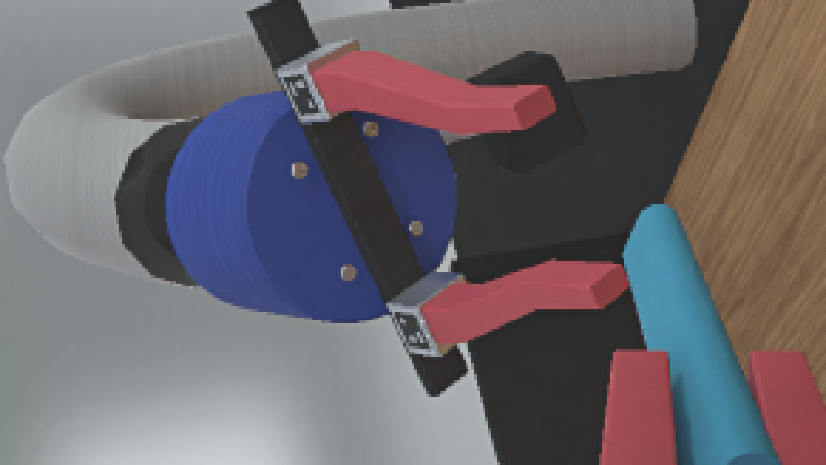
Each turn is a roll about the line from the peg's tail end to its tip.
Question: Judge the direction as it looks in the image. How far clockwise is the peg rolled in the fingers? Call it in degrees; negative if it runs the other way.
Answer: 22
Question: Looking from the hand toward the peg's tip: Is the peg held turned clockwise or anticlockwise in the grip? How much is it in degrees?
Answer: 22 deg clockwise
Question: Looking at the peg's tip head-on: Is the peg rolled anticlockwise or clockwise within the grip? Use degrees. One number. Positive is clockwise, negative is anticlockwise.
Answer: -22
